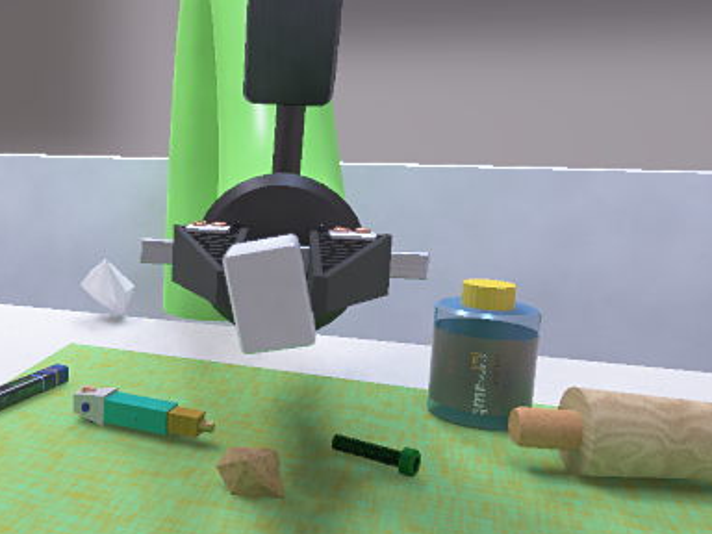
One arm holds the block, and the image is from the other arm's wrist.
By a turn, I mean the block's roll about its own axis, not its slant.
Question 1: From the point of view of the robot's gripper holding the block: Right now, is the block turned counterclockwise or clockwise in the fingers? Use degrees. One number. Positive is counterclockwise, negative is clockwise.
-13.6
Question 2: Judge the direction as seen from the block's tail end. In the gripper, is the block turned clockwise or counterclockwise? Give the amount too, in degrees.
13.6° clockwise
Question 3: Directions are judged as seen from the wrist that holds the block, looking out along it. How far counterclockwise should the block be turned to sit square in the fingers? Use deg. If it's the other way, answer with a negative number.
13.6
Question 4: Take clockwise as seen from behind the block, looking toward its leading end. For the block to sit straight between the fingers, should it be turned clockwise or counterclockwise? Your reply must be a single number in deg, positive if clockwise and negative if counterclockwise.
-13.6
